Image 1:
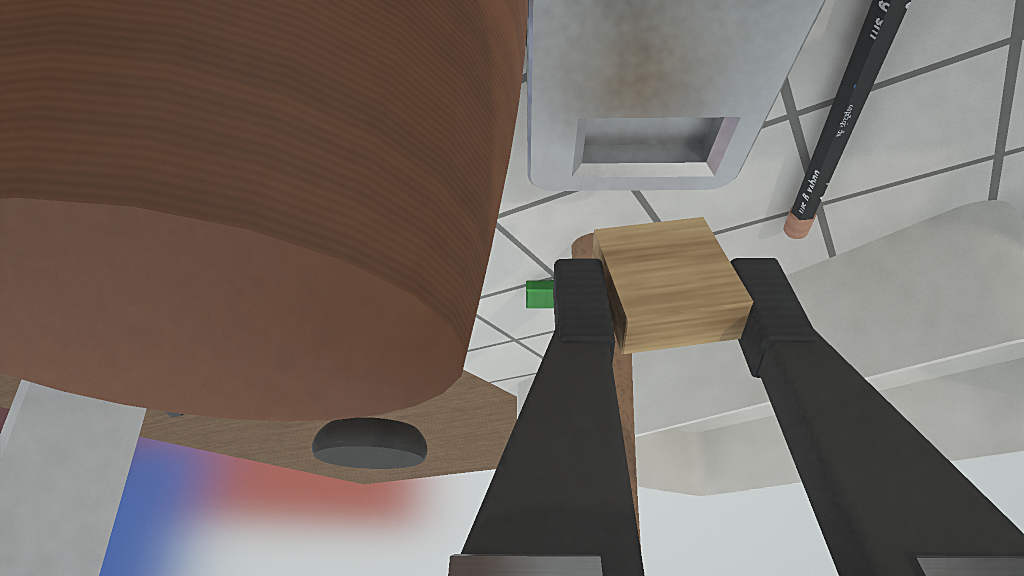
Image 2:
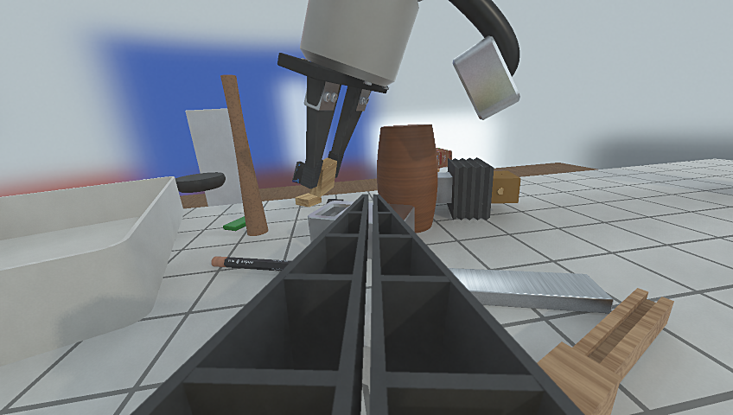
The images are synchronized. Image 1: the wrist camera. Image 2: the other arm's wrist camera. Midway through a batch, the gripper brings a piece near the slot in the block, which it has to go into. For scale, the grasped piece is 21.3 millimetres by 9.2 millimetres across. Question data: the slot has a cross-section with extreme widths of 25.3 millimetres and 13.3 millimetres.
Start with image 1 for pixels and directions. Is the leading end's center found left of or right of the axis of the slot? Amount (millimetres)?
2.9 mm left
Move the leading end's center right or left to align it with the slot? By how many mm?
2.9 mm right
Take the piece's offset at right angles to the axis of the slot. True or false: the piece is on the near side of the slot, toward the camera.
False
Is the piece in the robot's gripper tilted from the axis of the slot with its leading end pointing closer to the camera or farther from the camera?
farther
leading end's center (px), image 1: [645, 240]
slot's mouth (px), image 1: [650, 149]
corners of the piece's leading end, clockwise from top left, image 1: [593, 228], [702, 215], [694, 252], [591, 264]
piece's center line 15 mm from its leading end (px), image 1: [670, 294]
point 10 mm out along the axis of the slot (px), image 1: [655, 191]
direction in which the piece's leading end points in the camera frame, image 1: [-0.13, -0.69, 0.71]
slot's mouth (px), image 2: [333, 209]
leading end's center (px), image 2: [322, 190]
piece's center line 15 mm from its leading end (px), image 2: [324, 173]
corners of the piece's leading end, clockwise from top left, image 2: [309, 193], [323, 183], [333, 187], [320, 197]
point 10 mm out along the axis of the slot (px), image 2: [332, 197]
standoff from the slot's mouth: 15.2 mm
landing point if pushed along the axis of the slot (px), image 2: [324, 208]
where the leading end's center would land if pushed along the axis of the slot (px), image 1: [638, 178]
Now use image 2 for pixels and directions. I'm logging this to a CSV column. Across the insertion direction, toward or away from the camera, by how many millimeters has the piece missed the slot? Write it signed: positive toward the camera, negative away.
-5.4
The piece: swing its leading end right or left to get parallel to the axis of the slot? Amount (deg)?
11.3° right
